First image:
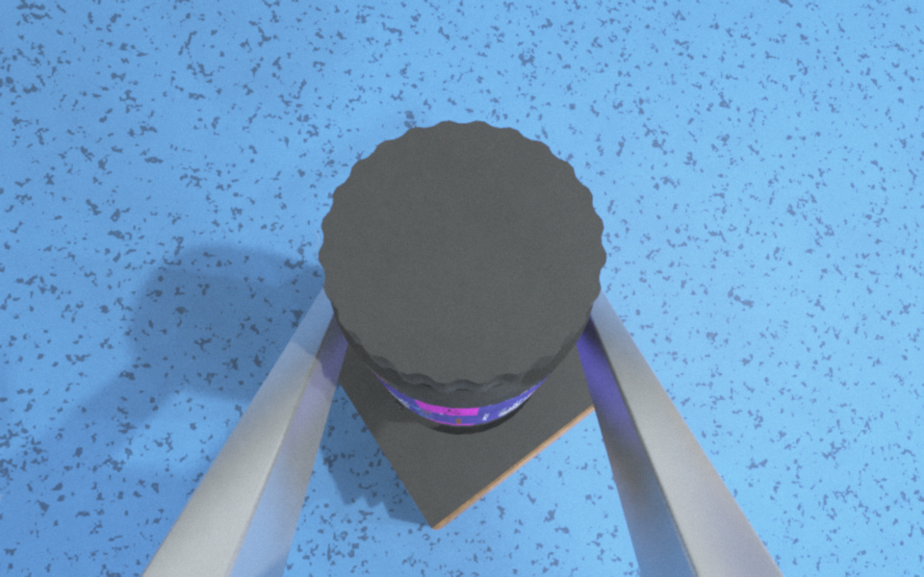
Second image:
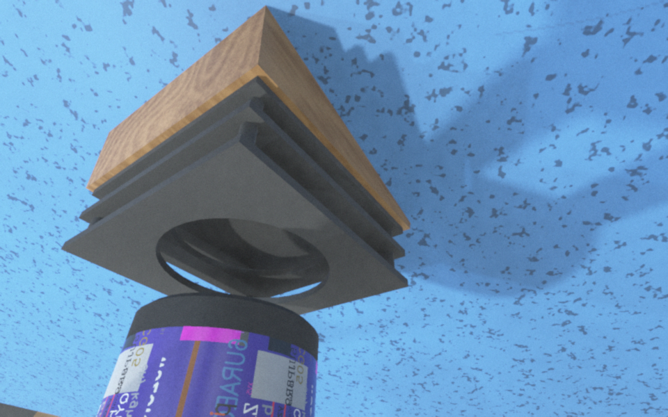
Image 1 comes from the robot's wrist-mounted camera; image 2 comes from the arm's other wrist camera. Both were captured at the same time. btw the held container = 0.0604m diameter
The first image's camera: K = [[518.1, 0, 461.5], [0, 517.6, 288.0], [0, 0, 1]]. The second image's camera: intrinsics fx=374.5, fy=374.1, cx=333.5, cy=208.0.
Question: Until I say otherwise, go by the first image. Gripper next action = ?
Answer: It's lined up and straight, so guide it straight in.
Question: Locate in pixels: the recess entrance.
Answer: (461, 349)
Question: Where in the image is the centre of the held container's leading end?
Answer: (461, 338)
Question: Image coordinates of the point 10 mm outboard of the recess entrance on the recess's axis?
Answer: (461, 343)
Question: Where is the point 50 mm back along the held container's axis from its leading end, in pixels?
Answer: (462, 292)
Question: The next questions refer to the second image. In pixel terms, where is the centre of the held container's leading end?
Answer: (231, 328)
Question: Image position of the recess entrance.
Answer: (245, 268)
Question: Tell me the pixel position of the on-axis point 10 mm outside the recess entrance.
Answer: (240, 292)
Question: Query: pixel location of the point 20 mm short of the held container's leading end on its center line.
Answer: (217, 392)
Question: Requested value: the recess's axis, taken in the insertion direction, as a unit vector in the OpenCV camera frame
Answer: [0.03, -0.79, 0.62]
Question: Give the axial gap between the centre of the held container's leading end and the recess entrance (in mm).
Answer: 24.0 mm
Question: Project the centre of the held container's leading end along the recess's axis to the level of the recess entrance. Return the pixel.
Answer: (243, 266)
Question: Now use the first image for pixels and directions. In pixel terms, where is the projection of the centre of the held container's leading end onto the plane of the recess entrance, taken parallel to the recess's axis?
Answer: (461, 353)
